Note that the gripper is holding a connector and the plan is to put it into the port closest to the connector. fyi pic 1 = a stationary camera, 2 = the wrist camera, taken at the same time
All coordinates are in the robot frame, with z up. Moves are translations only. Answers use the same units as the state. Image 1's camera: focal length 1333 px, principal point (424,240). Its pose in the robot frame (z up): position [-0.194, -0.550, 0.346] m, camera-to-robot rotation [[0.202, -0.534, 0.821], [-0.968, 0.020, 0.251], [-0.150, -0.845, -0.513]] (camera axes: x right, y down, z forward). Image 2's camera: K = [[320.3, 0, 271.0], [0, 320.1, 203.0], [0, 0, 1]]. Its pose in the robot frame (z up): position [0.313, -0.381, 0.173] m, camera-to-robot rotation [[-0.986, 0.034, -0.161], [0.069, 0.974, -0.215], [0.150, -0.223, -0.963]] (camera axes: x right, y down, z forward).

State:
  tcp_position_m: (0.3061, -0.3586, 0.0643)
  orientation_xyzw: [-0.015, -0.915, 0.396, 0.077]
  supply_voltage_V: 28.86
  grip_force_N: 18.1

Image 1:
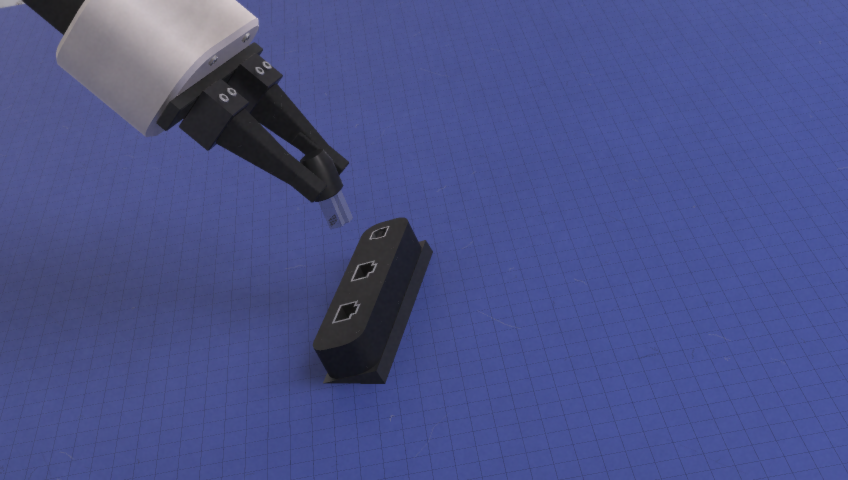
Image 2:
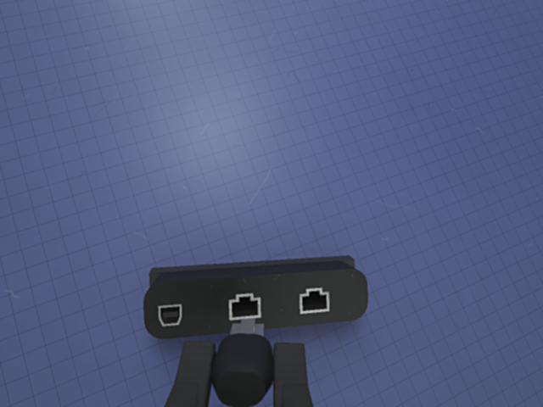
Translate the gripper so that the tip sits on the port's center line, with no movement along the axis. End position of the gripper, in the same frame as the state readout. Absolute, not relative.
(0.3051, -0.3576, 0.0640)
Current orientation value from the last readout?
[-0.015, -0.915, 0.396, 0.077]
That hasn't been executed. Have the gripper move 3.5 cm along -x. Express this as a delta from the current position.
(-0.0350, 0.0000, 0.0000)
